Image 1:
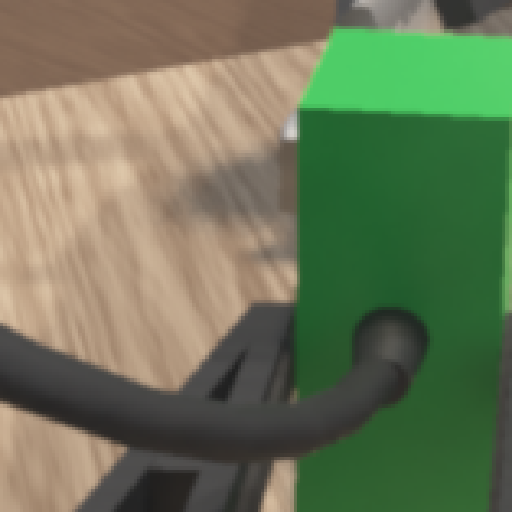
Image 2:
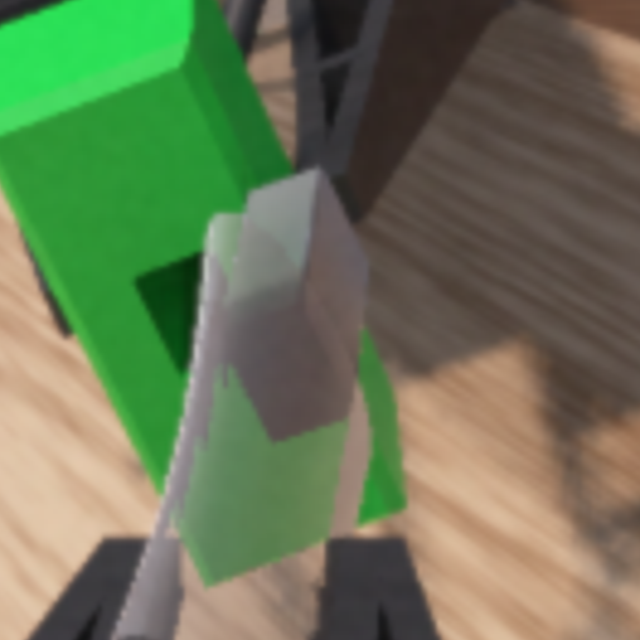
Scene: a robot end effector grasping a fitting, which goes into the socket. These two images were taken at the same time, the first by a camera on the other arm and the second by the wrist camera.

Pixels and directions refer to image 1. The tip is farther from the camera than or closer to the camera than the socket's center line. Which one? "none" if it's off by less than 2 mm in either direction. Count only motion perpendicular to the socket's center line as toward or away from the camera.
none
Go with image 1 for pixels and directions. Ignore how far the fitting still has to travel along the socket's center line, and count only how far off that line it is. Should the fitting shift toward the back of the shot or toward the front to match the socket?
Toward the back
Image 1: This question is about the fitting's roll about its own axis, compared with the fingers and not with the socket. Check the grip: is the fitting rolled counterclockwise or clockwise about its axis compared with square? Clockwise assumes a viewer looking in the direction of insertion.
counterclockwise
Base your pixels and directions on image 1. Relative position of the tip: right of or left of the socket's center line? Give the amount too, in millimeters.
left, 12 mm
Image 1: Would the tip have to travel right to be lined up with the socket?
yes
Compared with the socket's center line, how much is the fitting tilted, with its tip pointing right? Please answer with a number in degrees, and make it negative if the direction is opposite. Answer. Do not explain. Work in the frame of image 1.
-6
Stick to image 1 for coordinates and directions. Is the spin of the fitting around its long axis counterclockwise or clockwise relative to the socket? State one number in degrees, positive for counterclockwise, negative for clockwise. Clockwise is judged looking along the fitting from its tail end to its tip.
2
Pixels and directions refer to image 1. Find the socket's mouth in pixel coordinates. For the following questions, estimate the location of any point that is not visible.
(418, 230)
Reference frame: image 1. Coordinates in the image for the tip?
(306, 178)
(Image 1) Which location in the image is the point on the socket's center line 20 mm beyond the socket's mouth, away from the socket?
(440, 137)
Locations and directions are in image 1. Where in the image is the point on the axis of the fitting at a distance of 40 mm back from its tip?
(407, 24)
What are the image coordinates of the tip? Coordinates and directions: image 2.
(310, 221)
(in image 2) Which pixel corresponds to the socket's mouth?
(196, 314)
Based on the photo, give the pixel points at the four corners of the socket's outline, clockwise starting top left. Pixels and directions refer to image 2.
(130, 278), (212, 246), (261, 349), (181, 381)
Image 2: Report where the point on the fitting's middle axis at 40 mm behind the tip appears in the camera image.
(254, 578)
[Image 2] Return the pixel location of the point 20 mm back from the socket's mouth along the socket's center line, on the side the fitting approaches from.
(190, 470)
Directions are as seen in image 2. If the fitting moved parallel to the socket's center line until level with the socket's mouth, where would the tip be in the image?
(310, 215)
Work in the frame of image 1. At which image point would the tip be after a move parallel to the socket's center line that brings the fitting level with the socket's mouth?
(304, 183)
